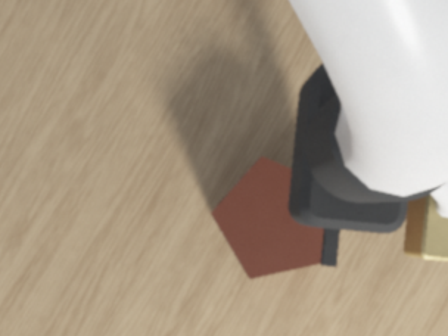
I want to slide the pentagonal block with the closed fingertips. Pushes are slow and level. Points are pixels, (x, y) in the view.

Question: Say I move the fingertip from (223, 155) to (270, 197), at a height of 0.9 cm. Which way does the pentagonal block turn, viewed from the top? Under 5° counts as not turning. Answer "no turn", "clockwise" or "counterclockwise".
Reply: clockwise
